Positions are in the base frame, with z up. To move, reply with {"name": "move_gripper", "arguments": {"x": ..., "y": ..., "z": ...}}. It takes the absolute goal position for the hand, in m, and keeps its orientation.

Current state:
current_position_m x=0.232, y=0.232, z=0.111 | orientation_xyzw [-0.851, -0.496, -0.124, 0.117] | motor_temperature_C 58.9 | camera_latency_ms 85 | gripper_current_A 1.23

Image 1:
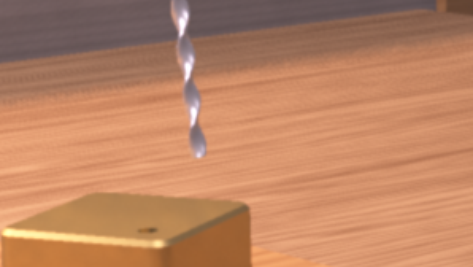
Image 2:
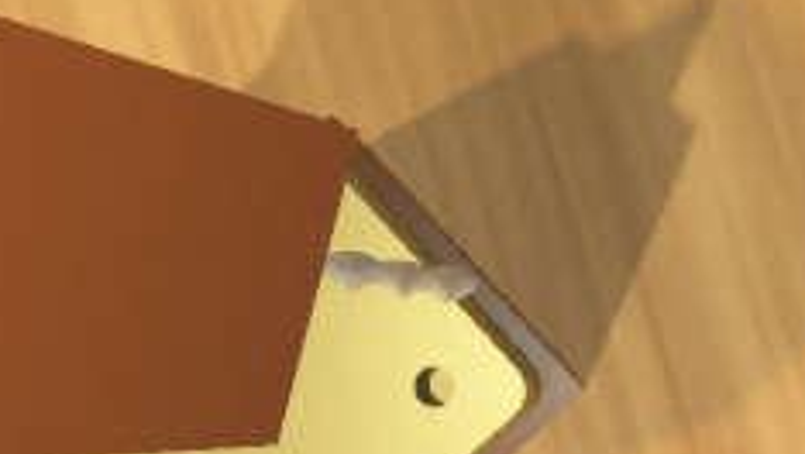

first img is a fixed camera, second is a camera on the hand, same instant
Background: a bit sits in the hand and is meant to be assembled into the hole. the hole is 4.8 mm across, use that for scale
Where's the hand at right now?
x=0.232, y=0.232, z=0.111
